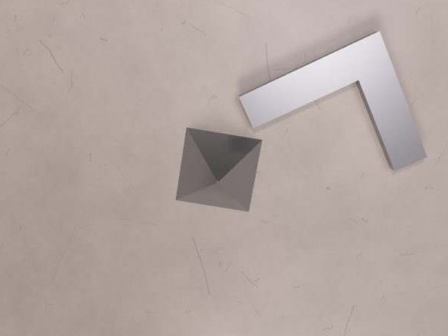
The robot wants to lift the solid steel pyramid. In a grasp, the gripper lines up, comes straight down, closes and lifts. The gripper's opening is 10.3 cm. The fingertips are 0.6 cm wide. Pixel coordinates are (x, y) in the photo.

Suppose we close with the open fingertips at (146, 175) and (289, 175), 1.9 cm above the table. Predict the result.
It slips out of the fingers as they lift.
